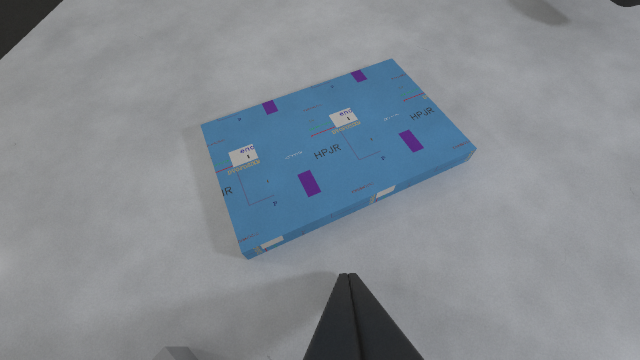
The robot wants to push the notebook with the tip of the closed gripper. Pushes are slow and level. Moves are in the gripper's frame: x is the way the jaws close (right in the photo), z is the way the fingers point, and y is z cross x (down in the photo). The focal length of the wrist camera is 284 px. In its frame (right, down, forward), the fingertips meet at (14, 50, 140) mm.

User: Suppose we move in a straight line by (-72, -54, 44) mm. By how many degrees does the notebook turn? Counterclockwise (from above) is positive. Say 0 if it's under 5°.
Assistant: -34
